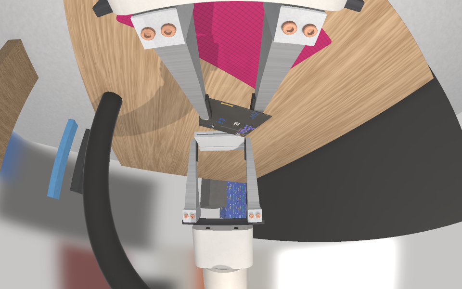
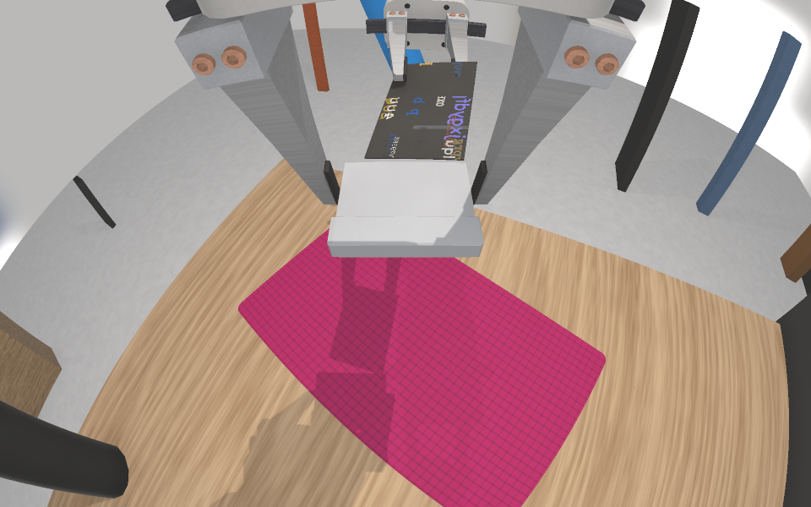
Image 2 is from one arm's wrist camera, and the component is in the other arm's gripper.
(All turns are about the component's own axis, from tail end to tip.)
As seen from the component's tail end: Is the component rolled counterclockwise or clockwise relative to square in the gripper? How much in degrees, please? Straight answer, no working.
14° clockwise
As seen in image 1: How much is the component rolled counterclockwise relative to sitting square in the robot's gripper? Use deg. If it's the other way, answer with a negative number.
-14
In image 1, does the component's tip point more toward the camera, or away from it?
Away
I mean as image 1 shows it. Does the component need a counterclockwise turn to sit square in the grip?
Yes
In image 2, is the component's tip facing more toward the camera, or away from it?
Toward
